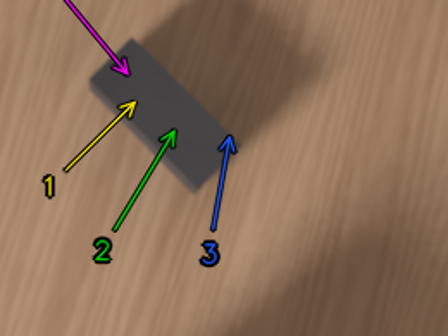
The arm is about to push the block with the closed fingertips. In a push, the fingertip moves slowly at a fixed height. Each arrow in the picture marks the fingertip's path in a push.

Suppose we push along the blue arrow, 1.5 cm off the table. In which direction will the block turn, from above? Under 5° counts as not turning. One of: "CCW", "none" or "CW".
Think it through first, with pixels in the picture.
The push goes from (213, 229) to (229, 137).
In the picture, it goes mostly up.
The center of mass is at (163, 116).
The push's line passes right of the center of mass.
Pushing up, right of the center of mass, turns it counterclockwise.
Answer: CCW
